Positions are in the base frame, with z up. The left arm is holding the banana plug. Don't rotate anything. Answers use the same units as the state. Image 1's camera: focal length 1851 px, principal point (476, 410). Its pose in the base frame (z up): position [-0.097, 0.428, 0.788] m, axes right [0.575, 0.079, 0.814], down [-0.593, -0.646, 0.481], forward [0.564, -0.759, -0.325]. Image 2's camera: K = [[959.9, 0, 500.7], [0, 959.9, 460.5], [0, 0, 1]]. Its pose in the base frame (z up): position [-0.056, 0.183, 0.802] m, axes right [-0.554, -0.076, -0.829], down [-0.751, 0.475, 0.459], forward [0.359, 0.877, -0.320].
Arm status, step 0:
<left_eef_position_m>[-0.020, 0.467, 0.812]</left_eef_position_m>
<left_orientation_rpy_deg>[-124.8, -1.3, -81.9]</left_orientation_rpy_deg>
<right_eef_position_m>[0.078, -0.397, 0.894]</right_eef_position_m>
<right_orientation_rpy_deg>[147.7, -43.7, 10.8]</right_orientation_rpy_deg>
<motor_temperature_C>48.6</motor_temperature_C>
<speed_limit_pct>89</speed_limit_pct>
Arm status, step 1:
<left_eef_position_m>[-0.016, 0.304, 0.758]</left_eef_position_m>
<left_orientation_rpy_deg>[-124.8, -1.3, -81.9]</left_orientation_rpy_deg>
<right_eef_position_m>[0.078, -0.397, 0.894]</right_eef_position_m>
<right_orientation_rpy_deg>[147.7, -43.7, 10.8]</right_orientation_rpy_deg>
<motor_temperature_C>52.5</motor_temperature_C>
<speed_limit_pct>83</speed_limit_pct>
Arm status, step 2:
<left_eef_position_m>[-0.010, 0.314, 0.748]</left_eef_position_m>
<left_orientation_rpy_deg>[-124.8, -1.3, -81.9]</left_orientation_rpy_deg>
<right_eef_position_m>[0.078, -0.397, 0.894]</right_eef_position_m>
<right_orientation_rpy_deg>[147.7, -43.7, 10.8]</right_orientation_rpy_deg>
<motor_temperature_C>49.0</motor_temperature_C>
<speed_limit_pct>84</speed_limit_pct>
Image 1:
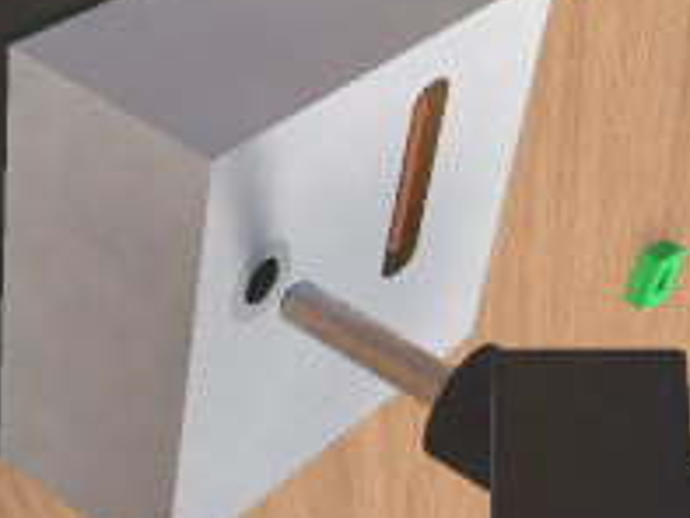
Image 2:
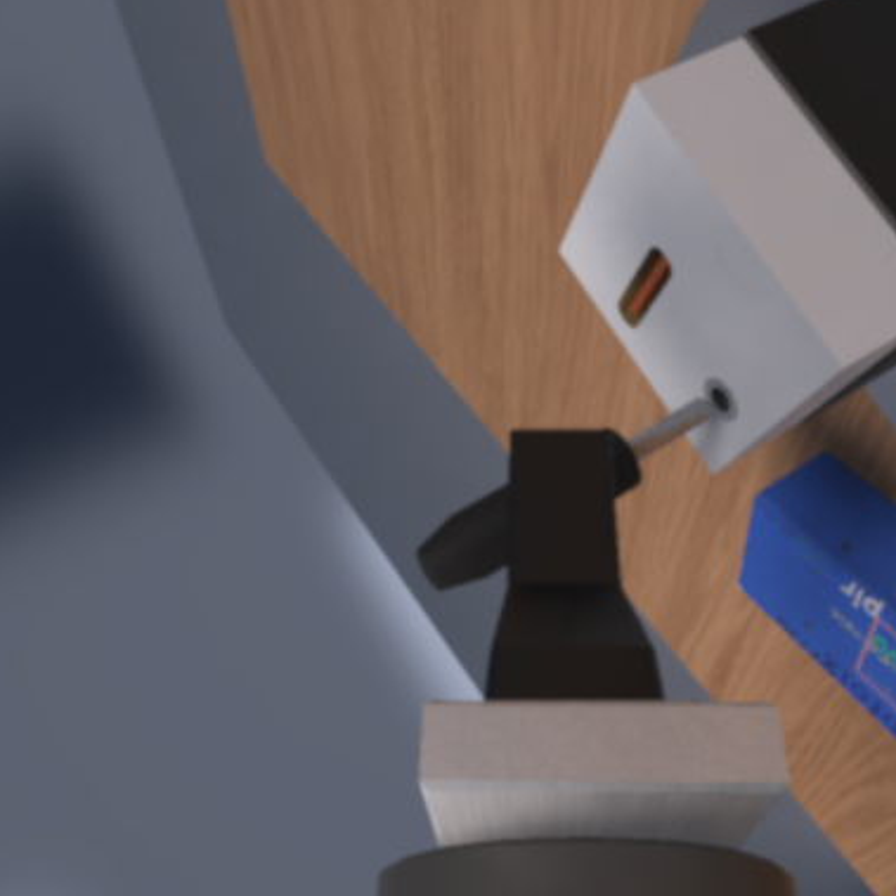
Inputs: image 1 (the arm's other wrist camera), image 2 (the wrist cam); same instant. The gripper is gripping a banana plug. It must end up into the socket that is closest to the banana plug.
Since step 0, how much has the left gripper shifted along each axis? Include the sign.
[0.010, -0.153, -0.064]
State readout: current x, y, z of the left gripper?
[-0.010, 0.314, 0.748]
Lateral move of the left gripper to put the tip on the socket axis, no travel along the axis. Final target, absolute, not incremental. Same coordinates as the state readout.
[-0.010, 0.314, 0.748]
